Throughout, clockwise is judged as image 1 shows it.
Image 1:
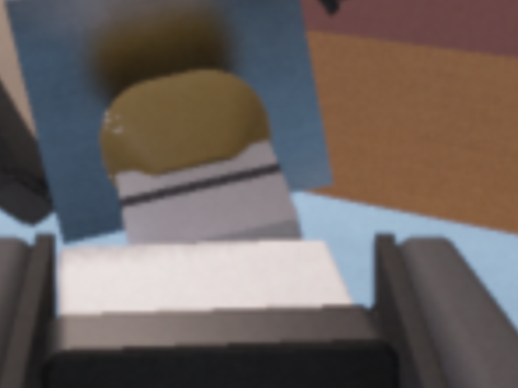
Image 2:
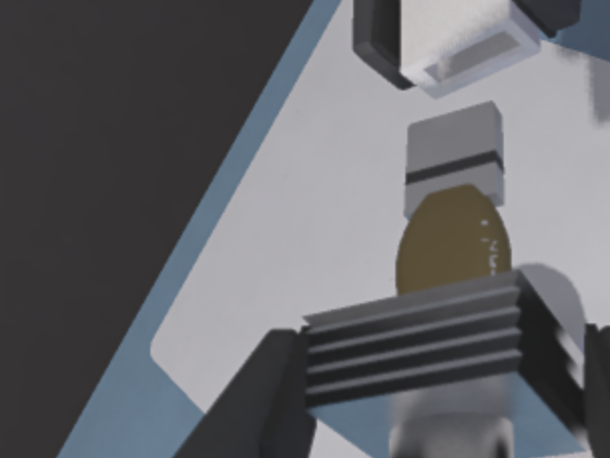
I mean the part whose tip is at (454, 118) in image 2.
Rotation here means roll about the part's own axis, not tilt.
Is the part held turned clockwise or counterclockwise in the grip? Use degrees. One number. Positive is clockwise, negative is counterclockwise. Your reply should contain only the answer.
+25
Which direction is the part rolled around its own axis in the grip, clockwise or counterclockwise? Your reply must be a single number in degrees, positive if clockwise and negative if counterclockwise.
+25
